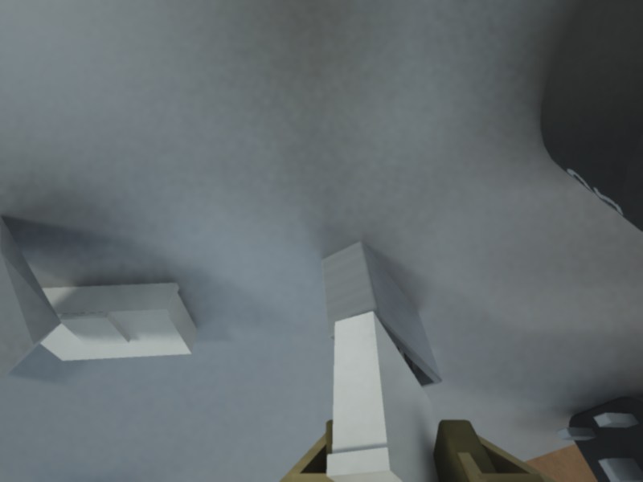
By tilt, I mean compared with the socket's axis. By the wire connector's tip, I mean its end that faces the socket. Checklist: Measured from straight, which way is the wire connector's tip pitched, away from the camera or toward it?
The tip is pitched 7° away from the camera.
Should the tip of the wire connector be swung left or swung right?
It should be swung left.
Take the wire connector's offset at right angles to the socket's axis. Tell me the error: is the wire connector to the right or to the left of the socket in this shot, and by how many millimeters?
To the left, 1.0 millimeters
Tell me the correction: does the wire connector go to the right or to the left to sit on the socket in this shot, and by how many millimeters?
To the right, 1.0 millimeters
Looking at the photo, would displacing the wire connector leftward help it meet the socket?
No
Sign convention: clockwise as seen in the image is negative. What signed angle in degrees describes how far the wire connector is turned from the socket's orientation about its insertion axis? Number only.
-5
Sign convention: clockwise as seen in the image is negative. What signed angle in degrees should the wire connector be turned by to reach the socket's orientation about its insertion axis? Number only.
5
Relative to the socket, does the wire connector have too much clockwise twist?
Yes.
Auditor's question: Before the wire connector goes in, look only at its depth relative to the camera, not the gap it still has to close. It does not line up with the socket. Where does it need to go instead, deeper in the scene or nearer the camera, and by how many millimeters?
Deeper in the scene, 5.6 mm
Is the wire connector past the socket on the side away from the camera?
No
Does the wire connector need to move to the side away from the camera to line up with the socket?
Yes
